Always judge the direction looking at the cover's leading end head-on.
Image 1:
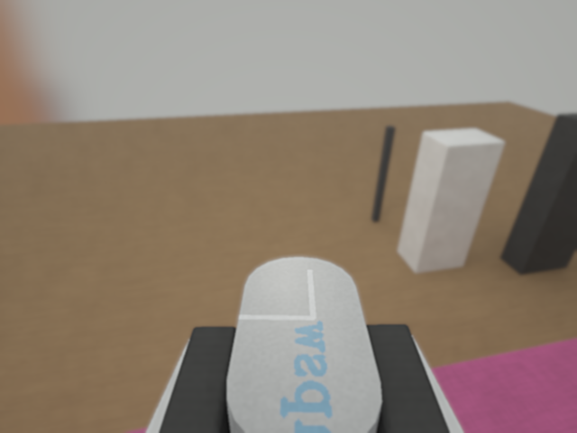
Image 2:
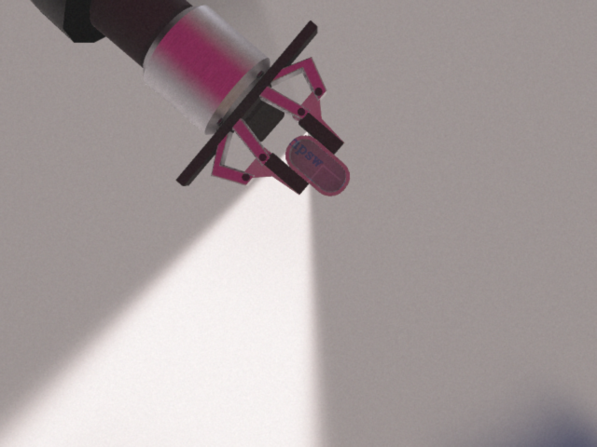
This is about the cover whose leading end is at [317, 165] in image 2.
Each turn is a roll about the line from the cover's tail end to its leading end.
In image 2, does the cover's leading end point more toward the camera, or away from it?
Toward
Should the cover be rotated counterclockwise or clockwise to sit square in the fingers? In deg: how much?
0 degrees
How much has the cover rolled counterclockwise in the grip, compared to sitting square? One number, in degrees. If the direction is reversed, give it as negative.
0
